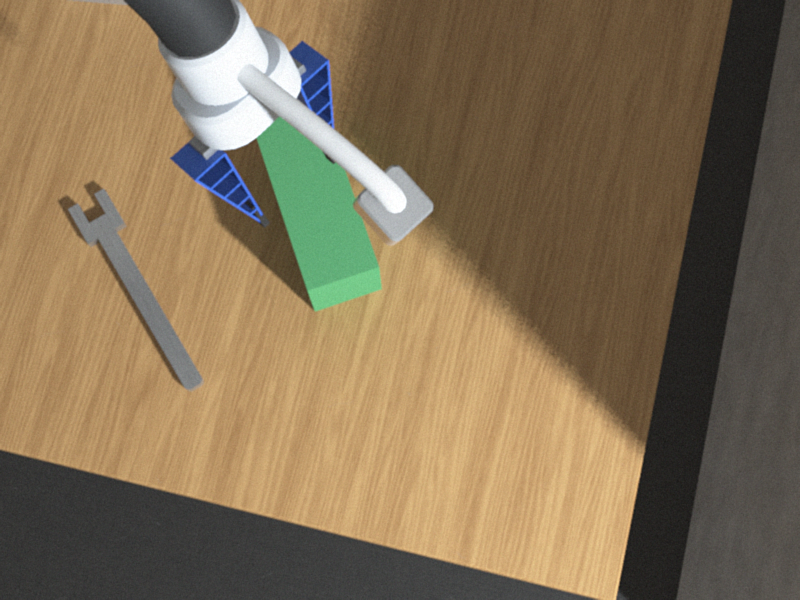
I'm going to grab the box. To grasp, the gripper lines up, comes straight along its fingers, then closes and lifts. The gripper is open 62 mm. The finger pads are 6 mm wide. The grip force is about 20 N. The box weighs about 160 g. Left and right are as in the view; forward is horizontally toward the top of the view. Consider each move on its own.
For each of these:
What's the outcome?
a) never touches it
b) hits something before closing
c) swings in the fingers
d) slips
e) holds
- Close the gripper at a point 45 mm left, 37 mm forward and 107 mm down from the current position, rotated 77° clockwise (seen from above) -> a
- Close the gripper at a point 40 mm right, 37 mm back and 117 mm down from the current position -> d
